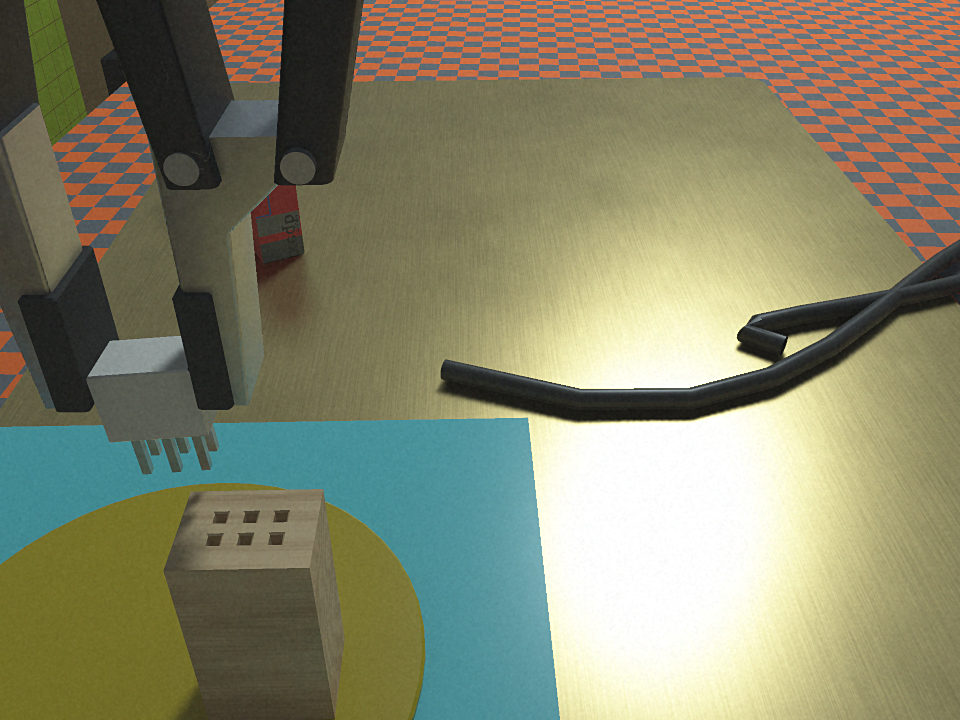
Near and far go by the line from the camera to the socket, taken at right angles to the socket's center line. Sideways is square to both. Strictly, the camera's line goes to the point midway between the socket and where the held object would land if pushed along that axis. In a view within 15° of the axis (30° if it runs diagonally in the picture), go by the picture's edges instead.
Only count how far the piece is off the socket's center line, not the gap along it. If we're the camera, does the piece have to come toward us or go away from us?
toward us
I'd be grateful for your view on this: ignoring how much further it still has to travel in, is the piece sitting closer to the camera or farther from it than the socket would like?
farther
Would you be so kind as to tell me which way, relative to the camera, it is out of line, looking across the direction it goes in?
Away from the camera
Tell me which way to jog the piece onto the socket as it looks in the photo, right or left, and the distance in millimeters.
Right, 8 millimeters
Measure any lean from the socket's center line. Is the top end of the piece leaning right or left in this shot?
Left.
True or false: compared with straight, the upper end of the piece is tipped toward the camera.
False
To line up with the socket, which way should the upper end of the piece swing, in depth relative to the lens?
Toward the lens
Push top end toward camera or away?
toward
